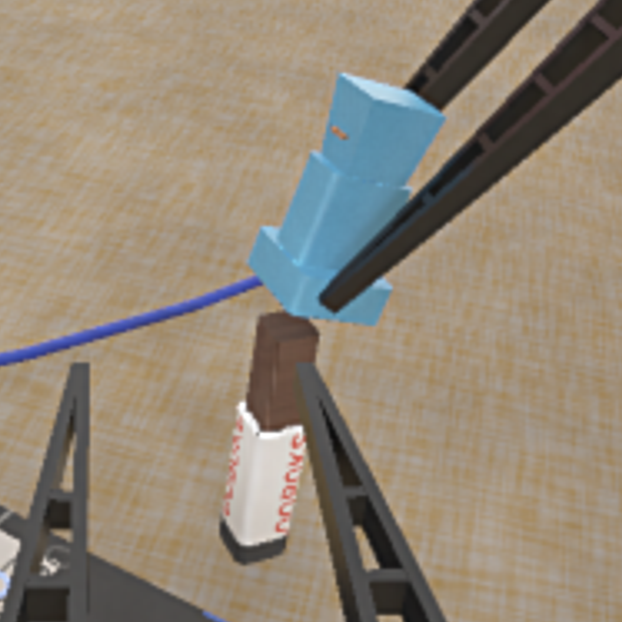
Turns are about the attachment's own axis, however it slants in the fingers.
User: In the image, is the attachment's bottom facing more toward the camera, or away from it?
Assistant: away
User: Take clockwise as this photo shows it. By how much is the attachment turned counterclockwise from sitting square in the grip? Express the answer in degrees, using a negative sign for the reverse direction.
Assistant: 10.8
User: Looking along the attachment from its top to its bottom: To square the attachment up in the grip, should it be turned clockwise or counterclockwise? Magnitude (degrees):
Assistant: 10.8° clockwise
